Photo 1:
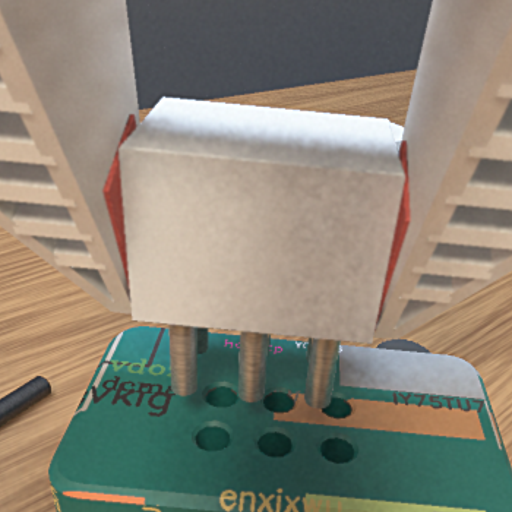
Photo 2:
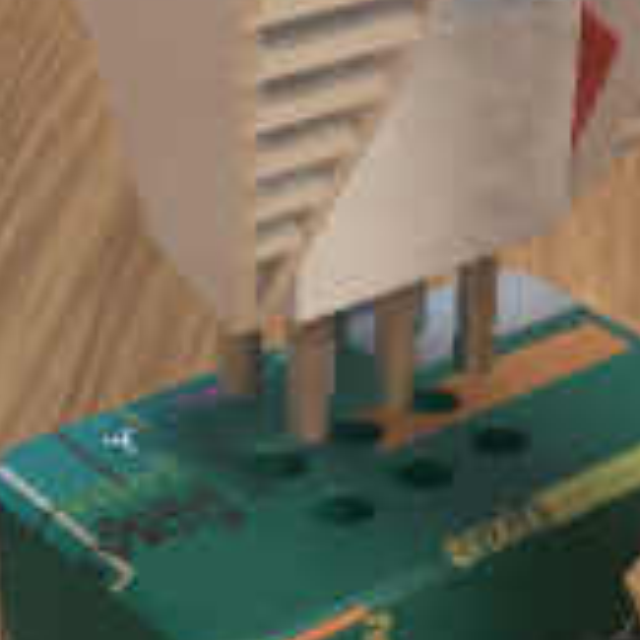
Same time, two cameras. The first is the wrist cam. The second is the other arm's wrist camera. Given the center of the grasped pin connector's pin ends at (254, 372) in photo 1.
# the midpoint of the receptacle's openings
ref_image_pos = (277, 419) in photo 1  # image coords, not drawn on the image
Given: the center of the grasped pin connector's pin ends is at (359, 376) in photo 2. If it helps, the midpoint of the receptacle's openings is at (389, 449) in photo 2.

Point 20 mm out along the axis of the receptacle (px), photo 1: (285, 339)
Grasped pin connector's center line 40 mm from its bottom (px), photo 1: (267, 165)
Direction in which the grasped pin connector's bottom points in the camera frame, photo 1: [-0.08, 0.82, 0.57]
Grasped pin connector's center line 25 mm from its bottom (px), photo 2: (363, 172)
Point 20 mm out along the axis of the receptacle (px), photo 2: (394, 298)
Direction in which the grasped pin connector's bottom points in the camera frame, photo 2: [-0.05, 0.84, 0.54]
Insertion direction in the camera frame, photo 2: [-0.06, 0.84, 0.55]
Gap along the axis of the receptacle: 11.8 mm
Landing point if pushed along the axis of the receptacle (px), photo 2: (357, 464)
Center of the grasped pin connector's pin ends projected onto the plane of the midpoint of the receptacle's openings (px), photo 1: (251, 418)
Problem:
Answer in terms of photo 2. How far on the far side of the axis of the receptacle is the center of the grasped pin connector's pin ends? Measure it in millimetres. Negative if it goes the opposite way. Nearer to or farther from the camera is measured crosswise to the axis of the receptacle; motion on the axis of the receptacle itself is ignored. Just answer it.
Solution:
-3.5
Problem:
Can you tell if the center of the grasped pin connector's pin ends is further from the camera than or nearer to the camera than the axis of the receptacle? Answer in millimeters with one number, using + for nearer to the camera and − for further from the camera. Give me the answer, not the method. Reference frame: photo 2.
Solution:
3.5
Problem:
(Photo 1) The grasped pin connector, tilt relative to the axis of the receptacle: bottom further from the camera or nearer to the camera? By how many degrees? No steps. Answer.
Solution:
0°
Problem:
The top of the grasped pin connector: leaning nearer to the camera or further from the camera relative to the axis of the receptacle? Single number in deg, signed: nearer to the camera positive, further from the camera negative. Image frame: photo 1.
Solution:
0
